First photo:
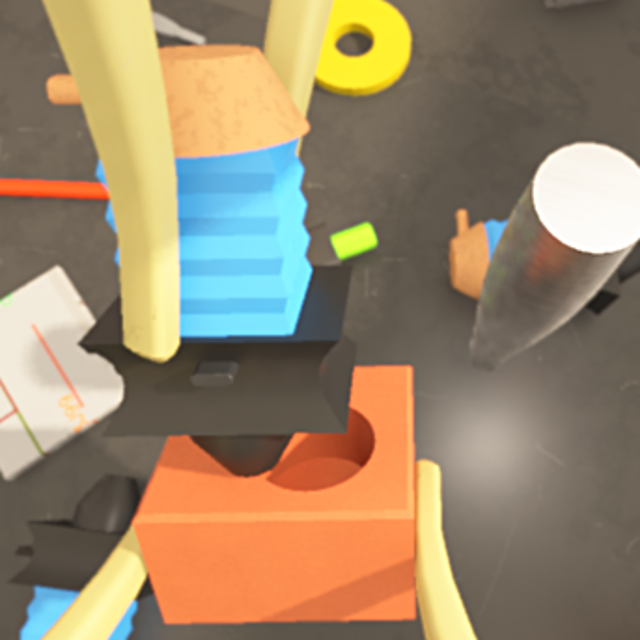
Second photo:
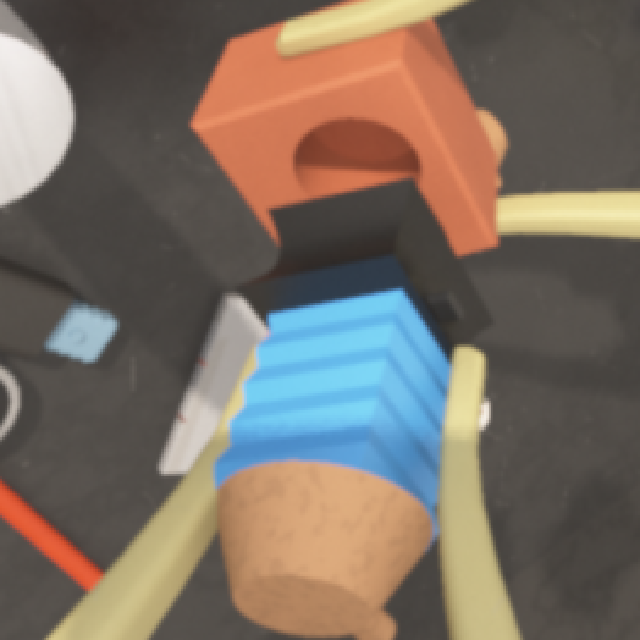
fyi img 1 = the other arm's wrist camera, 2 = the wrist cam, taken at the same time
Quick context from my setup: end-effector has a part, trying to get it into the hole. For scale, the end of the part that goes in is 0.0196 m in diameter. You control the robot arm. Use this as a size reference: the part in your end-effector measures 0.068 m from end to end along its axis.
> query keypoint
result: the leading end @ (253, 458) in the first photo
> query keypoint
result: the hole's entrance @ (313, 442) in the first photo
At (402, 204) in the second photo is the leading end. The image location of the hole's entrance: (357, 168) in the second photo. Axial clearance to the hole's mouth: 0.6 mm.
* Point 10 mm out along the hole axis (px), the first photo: (309, 400)
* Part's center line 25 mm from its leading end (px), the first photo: (235, 335)
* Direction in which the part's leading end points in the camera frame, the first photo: [0.01, 0.91, 0.42]
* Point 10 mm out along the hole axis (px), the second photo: (349, 207)
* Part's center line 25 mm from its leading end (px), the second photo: (375, 315)
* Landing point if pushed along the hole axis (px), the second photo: (402, 202)
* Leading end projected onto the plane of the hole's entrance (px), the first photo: (253, 461)
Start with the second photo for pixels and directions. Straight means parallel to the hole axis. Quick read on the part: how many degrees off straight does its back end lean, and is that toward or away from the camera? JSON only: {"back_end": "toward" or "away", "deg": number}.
{"back_end": "away", "deg": 3}
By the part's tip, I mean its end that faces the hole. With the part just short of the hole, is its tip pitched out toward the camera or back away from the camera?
Out toward the camera
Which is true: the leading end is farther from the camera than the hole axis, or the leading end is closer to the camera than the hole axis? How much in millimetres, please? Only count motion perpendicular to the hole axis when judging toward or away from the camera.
6 mm farther
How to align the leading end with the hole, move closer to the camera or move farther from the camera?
Closer
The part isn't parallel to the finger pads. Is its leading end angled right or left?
Right
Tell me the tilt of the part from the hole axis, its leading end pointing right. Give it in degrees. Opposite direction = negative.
+5
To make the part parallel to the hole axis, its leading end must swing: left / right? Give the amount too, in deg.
5° left
